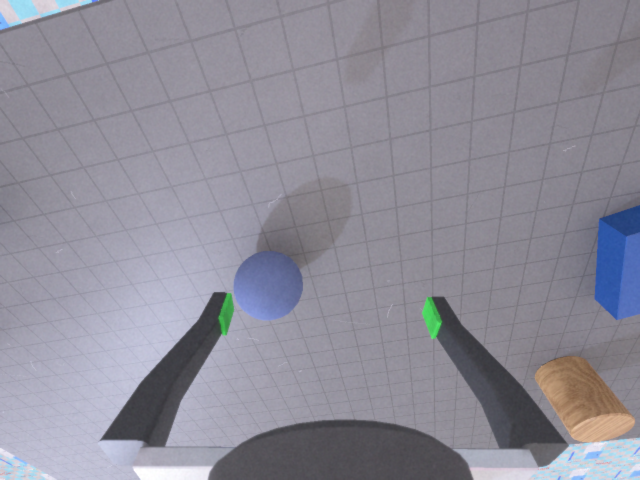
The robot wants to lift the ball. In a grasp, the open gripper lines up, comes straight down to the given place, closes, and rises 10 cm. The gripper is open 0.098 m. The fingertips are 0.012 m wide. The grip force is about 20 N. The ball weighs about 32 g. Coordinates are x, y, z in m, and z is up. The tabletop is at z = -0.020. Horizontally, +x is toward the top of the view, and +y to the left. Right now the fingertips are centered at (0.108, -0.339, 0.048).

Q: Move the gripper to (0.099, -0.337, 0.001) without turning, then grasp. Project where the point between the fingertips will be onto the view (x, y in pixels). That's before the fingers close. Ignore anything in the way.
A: (323, 261)

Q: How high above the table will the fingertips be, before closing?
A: 0.021 m

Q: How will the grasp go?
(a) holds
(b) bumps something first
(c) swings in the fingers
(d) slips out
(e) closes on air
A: b
